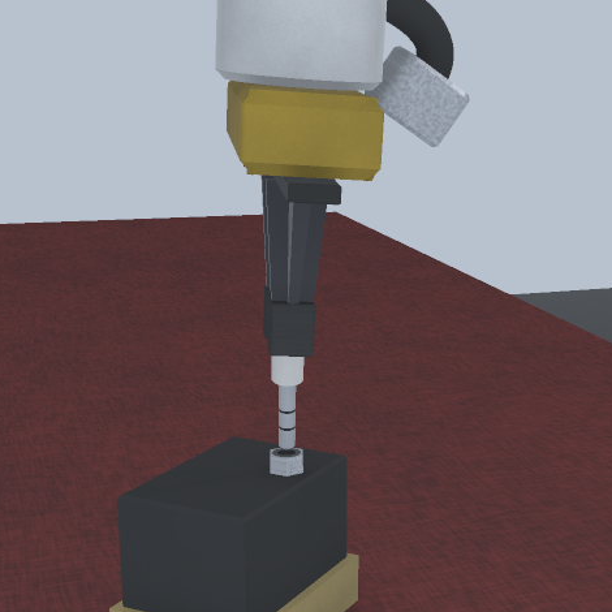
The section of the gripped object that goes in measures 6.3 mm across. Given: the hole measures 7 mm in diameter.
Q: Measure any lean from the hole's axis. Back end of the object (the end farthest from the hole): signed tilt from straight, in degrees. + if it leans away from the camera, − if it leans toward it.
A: -13°
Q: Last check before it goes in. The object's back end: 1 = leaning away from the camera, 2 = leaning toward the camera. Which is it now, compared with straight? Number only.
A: 2
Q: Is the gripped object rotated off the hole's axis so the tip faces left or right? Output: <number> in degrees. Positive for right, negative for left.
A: -1
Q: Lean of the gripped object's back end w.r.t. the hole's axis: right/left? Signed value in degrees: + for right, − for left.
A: 1
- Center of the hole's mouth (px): (286, 452)
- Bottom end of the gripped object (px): (286, 446)
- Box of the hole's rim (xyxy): [277, 449, 295, 455]
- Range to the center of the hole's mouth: 49.8 cm
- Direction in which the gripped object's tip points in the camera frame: [-0.08, 0.87, 0.50]
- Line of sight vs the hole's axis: 71 degrees
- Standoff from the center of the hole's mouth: 2 mm
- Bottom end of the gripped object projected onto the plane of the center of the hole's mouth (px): (286, 452)
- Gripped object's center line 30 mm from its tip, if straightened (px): (285, 371)
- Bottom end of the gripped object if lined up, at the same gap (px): (286, 446)
